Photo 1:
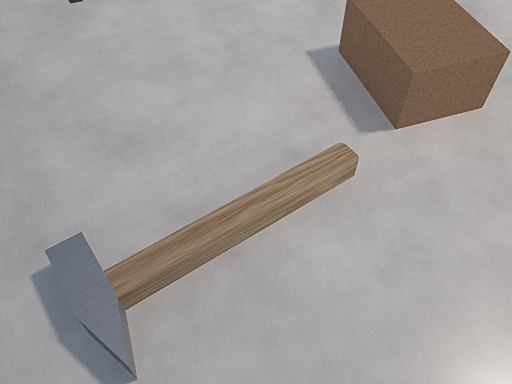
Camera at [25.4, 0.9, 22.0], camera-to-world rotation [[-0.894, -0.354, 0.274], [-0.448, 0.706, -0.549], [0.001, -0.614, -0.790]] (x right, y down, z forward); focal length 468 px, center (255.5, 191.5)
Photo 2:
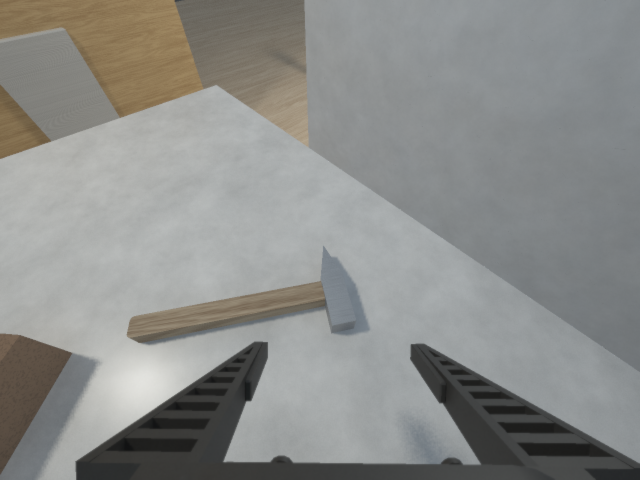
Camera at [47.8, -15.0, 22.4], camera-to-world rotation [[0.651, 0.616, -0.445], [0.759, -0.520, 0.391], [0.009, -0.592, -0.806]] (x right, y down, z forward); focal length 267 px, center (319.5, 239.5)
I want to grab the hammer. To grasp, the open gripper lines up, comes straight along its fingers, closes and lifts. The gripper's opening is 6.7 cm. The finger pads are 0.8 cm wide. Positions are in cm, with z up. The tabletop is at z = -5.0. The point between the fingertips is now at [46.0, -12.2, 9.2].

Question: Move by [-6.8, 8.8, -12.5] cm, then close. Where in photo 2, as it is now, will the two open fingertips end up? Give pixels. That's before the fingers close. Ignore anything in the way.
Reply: [317, 275] and [378, 275]

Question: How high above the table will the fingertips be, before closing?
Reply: 1.7 cm

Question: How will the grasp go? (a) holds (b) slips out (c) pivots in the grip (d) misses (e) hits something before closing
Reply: a

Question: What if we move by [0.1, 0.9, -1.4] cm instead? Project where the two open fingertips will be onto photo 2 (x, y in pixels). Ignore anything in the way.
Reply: [287, 347] and [414, 348]

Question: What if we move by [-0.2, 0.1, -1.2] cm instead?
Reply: [270, 351] and [401, 352]
